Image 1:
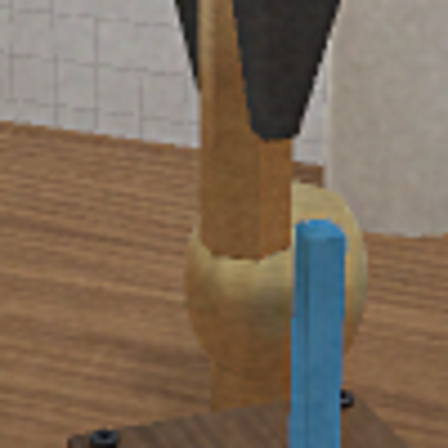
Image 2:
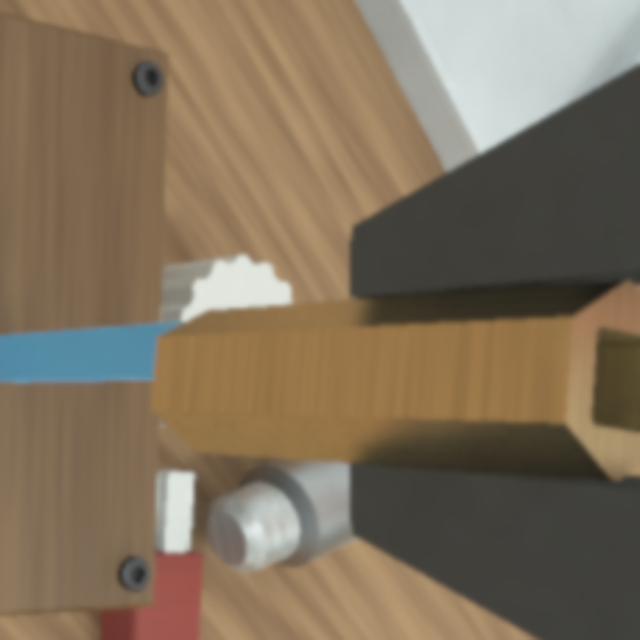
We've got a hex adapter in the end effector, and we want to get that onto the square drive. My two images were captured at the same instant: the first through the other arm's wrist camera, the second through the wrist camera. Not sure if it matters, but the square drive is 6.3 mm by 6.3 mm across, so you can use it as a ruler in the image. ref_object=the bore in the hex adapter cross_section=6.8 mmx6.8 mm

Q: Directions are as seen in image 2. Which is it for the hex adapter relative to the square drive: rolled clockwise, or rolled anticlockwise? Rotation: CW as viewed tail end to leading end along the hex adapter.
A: clockwise
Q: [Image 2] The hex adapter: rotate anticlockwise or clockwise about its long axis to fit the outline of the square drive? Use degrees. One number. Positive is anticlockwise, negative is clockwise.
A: +4
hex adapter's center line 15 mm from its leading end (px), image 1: (245, 150)
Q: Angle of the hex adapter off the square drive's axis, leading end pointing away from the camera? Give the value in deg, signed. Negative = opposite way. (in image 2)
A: +1
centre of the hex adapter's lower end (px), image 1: (244, 244)
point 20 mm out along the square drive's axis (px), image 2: (470, 337)
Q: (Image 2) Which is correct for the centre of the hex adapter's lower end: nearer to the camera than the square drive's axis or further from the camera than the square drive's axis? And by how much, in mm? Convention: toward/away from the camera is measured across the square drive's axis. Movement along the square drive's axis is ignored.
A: nearer, 15 mm
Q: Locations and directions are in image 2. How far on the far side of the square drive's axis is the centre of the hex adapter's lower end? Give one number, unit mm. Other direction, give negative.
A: -15
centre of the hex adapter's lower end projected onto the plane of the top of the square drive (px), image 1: (244, 246)
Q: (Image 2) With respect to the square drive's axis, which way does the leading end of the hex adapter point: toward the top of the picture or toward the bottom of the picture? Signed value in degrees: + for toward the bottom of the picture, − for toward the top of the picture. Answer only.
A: -1
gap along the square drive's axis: 0 mm
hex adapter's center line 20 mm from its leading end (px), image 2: (363, 380)
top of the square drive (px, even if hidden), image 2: (300, 345)
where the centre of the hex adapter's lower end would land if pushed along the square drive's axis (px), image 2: (197, 380)
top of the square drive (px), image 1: (320, 224)
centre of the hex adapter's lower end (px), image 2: (199, 380)
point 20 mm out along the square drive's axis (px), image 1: (324, 100)
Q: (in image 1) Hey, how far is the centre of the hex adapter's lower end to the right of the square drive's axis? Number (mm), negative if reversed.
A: -11
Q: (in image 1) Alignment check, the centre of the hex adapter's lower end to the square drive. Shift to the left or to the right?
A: right
